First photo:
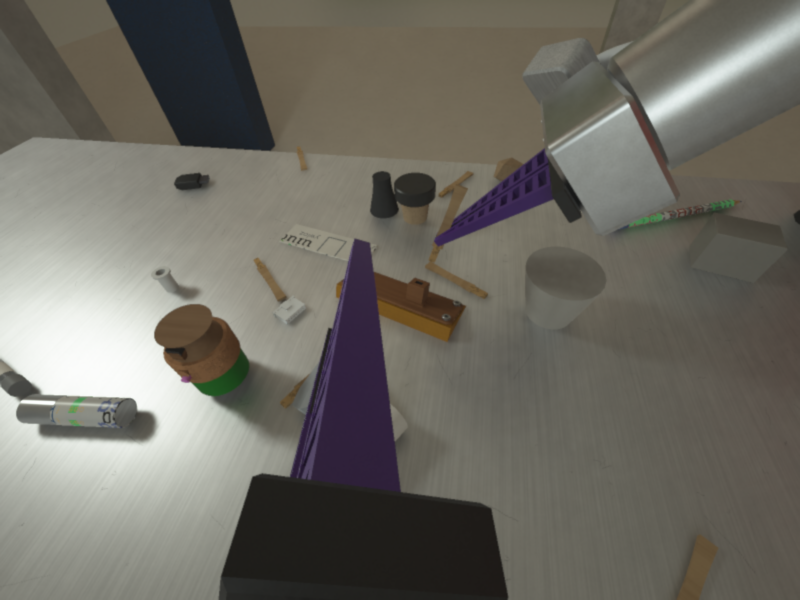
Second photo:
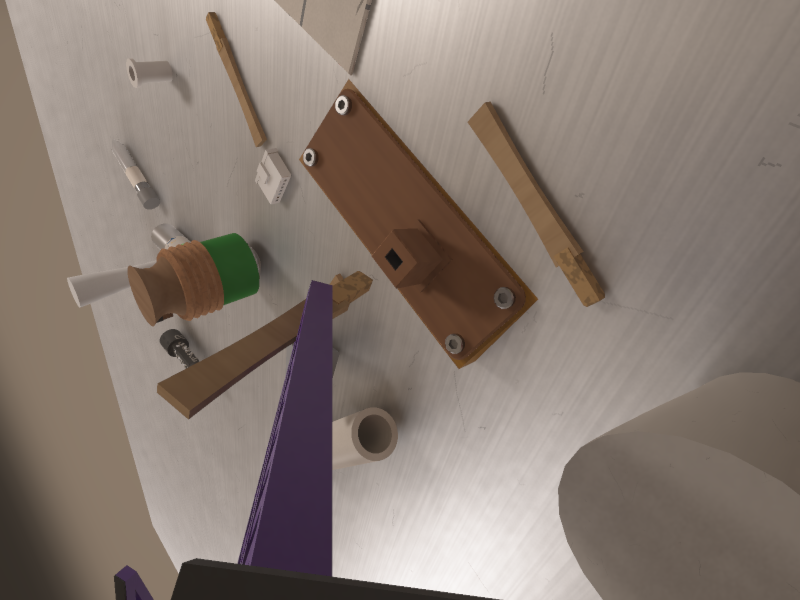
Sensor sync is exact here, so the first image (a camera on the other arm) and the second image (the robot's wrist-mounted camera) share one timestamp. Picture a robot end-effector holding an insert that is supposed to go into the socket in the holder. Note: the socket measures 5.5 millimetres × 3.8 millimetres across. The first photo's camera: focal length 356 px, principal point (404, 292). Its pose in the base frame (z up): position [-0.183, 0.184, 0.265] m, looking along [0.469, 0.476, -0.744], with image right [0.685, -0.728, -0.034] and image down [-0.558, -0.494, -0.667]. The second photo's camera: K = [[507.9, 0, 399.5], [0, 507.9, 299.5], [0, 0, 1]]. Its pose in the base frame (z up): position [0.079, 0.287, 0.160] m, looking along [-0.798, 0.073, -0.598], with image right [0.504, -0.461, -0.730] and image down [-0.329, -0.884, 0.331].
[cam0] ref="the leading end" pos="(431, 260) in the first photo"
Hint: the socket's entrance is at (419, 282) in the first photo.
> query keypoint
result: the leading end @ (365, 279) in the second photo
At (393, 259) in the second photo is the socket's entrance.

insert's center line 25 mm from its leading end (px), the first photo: (442, 233)
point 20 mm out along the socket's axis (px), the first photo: (422, 259)
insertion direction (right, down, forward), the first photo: [-0.12, 0.85, 0.52]
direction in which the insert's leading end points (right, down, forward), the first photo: [-0.26, 0.69, 0.67]
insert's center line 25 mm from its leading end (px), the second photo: (305, 317)
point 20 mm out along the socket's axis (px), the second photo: (351, 264)
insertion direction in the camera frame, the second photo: [0.57, -0.13, 0.81]
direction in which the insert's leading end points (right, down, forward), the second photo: [0.50, -0.38, 0.78]
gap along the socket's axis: 20.9 mm
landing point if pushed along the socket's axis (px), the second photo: (408, 272)
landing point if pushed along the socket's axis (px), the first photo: (427, 284)
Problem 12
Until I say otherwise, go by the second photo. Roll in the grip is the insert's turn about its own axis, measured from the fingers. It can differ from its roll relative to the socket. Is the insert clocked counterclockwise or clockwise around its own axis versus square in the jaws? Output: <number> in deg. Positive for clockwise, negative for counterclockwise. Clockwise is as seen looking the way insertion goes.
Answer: 0
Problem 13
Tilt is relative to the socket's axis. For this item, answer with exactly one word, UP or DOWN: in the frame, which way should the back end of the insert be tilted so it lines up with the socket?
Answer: UP
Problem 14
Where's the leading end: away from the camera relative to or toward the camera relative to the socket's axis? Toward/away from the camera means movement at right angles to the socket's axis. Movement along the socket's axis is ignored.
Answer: toward
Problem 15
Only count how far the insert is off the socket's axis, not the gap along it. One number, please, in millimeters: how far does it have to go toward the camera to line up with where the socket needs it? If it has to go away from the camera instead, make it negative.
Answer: -4.8 mm
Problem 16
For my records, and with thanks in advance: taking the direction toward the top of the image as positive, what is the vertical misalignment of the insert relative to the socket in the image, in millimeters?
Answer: -4.6 mm
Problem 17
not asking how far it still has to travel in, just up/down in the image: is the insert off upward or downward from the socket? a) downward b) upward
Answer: a
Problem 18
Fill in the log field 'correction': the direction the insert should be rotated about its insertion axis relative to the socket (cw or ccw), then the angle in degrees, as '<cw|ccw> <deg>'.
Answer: cw 14
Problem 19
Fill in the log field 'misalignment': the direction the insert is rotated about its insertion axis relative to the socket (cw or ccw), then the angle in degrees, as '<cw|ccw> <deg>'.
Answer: ccw 14
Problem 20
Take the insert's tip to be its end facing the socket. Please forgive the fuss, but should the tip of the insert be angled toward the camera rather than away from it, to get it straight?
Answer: Yes
